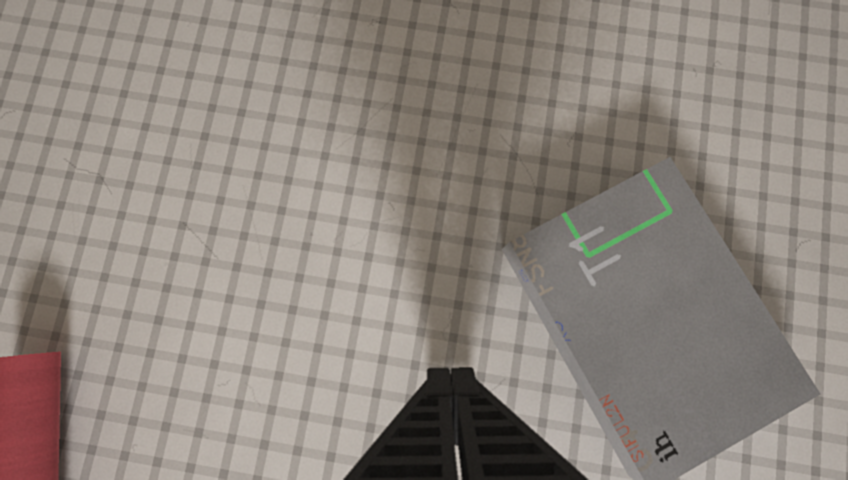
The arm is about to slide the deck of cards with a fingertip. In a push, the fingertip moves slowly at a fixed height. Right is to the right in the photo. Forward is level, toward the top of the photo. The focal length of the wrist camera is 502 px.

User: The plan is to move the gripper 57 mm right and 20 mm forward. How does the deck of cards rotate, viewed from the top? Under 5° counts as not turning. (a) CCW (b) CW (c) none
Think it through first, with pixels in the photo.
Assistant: The push goes from (450, 391) to (624, 327).
In the photo, it goes mostly right.
The center of mass is at (649, 316).
The push's line passes through the center of mass.
Pushing right, through the center of mass, slides it with almost no turn.
Answer: c

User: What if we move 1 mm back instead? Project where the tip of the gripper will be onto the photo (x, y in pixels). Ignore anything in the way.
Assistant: (450, 393)

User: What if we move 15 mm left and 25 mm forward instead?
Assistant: (402, 312)

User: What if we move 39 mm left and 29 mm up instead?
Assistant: (307, 406)

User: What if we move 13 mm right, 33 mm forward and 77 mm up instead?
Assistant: (538, 259)

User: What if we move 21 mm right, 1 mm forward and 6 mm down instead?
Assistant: (513, 384)

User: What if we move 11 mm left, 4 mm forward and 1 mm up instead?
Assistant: (416, 378)
